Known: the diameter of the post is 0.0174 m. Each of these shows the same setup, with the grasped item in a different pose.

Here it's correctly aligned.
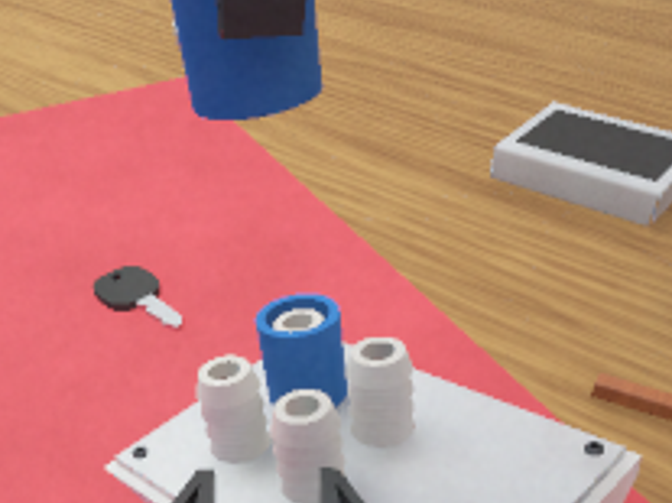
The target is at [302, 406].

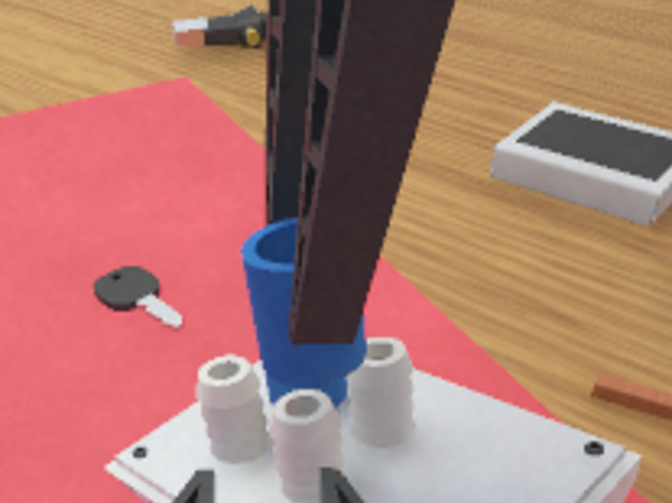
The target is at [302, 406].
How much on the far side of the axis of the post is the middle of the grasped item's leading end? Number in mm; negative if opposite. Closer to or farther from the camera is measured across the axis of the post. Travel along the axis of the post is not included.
-2.9
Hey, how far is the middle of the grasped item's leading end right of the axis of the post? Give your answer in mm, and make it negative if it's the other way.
4.1

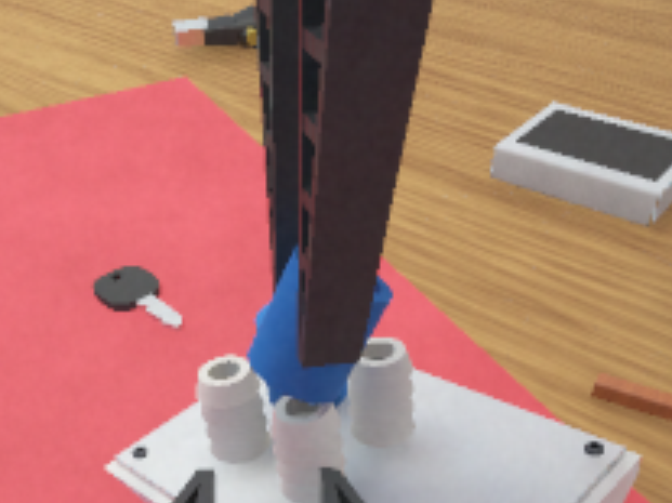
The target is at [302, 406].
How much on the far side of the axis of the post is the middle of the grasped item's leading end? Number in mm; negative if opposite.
2.9
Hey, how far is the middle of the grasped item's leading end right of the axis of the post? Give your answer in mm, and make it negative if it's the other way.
-1.0

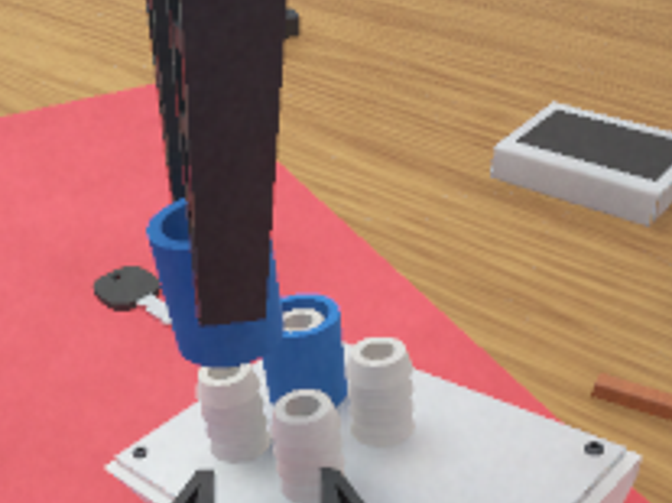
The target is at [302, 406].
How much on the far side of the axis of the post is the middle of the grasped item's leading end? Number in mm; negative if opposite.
-2.9
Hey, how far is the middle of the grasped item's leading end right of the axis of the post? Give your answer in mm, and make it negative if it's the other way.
-13.0

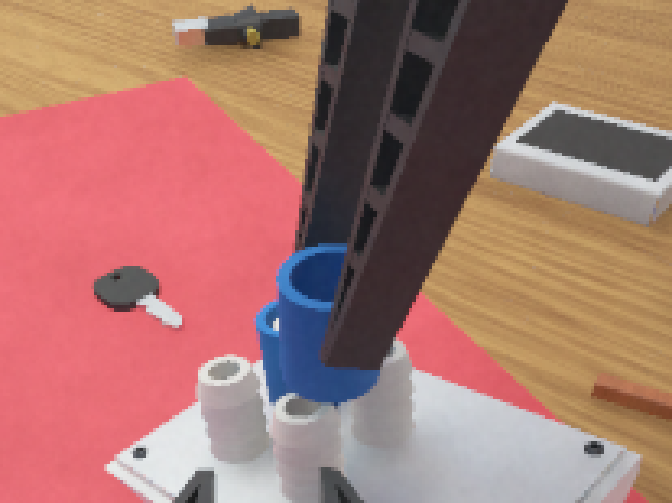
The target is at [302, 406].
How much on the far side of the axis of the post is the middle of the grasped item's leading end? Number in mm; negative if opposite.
6.9
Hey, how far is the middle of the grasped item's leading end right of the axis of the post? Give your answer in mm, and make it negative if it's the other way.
7.7

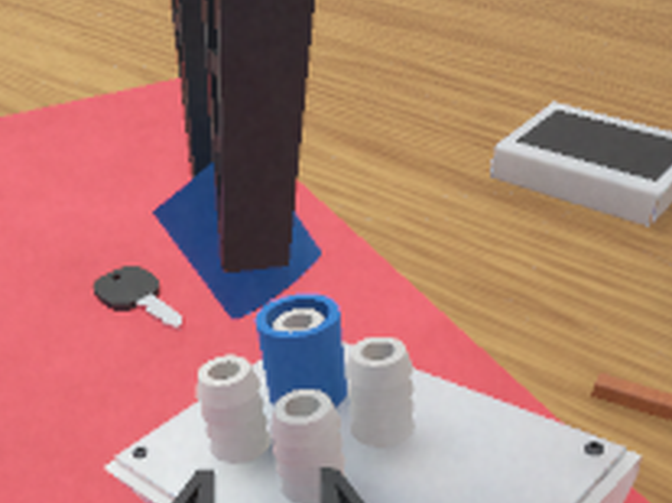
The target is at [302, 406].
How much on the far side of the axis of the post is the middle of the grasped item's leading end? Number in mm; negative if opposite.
-0.2
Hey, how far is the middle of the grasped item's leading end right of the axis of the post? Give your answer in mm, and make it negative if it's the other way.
-1.8

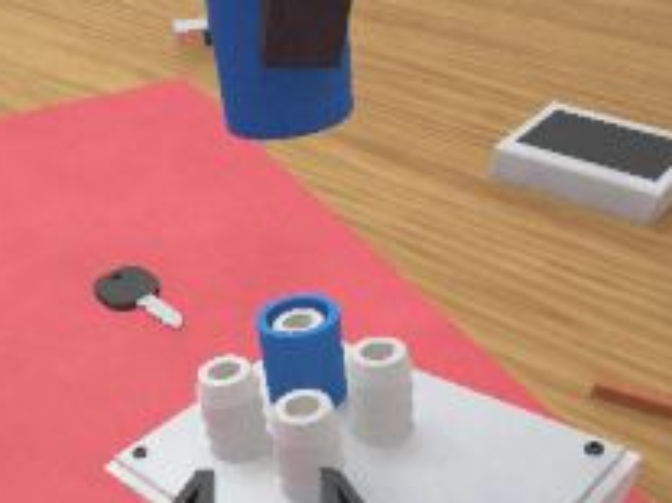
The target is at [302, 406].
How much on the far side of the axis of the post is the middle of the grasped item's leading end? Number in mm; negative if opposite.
1.4
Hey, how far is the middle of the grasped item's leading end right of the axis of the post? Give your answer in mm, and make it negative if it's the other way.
5.3

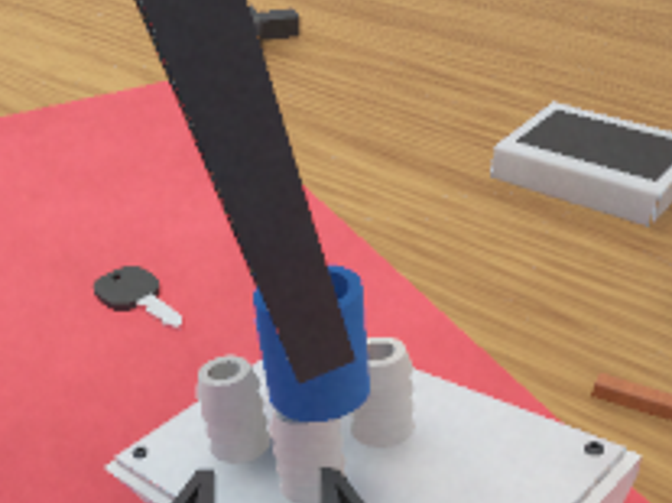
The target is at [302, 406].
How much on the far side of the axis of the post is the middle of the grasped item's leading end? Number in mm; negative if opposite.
0.8
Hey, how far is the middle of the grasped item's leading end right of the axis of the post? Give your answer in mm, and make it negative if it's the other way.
4.6
